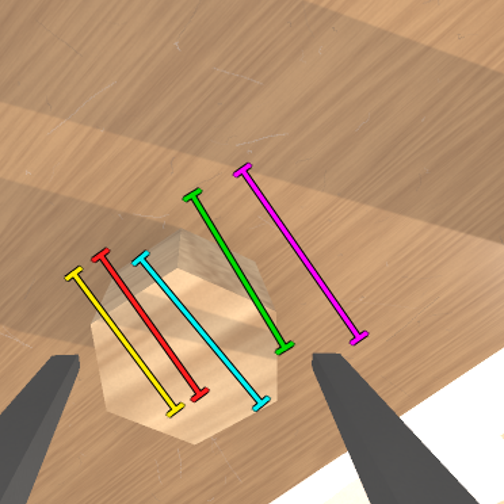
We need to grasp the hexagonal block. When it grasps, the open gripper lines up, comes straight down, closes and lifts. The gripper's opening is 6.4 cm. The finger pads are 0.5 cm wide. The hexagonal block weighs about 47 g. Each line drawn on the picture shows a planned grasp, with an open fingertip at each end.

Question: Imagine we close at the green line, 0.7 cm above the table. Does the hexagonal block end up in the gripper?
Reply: No
